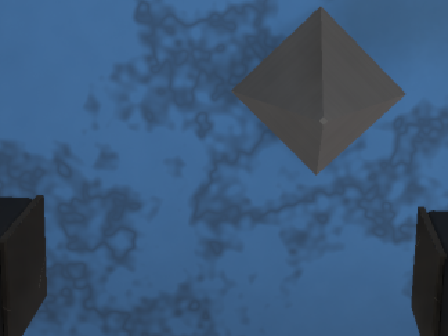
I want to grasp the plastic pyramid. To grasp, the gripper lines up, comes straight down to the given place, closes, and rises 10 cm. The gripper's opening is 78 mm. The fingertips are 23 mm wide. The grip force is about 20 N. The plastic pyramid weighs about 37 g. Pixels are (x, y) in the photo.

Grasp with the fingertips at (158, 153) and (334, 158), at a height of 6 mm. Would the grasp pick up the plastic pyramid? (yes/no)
no
